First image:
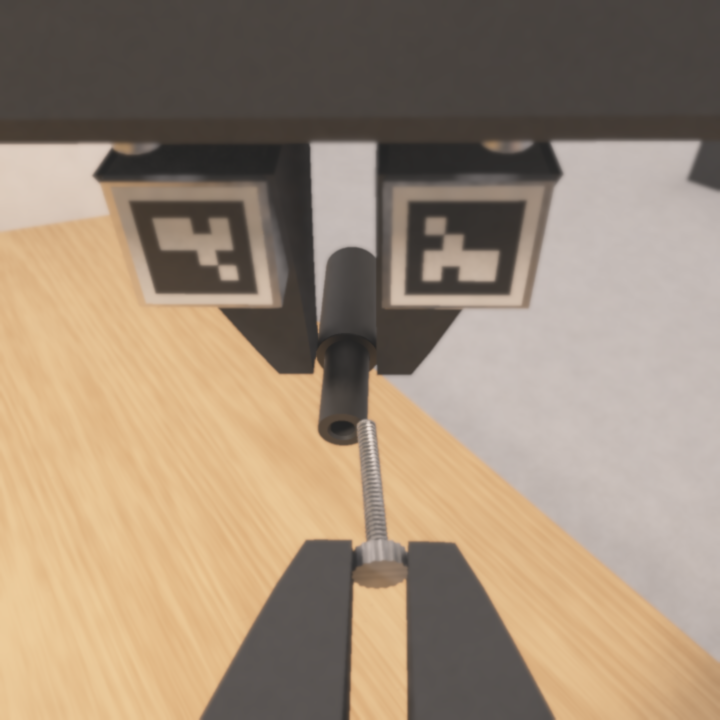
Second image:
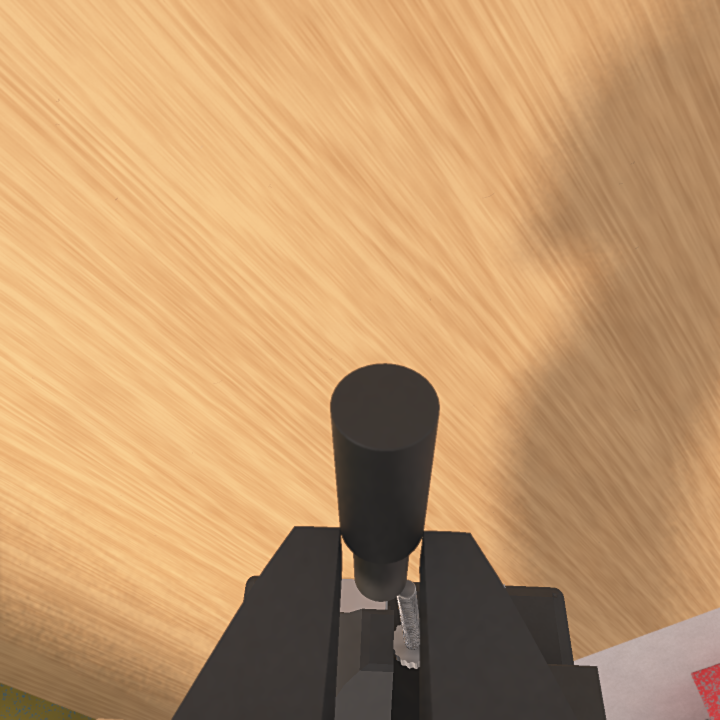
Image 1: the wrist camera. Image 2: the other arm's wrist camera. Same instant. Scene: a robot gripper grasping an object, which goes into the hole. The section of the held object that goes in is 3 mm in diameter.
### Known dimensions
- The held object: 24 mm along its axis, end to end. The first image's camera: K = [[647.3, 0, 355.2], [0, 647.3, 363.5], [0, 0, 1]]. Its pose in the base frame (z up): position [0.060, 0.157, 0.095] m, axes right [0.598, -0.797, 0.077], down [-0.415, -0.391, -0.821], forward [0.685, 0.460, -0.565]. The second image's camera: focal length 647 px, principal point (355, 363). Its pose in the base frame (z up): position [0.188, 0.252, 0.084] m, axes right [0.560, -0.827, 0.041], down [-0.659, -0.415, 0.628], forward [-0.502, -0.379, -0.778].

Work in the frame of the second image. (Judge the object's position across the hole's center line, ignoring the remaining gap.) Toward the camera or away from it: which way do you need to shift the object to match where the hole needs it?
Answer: Away
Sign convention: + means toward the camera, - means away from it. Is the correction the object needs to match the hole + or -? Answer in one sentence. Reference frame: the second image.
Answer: The correction is -.
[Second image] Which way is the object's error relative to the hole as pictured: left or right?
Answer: Right
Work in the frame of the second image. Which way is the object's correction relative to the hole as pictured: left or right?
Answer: Left
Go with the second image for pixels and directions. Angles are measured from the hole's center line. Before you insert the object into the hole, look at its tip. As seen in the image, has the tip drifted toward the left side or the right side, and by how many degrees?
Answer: The left side, 5 degrees
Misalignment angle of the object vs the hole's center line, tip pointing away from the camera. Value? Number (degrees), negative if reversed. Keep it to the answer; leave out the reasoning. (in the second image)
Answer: +1
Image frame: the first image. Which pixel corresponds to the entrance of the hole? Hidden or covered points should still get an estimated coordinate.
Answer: (342, 430)
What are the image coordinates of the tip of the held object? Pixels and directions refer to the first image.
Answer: (366, 425)
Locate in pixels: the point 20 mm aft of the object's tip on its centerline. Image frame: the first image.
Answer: (377, 542)
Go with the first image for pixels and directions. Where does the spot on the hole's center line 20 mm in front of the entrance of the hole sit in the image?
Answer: (335, 548)
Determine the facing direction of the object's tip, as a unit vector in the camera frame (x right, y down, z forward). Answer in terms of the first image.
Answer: [-0.06, -0.69, 0.72]
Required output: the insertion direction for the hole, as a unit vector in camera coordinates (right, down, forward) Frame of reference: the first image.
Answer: [0.03, -0.70, 0.71]
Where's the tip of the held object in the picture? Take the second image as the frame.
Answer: (405, 588)
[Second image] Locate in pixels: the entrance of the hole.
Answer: (380, 575)
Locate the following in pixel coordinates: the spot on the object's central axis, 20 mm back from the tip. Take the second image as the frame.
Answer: (412, 637)
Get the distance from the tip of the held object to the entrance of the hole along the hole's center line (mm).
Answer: 0 mm
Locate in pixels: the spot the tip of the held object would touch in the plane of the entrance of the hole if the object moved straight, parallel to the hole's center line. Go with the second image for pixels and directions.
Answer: (405, 587)
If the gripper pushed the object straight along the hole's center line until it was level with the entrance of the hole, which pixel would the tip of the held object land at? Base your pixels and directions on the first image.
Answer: (366, 423)
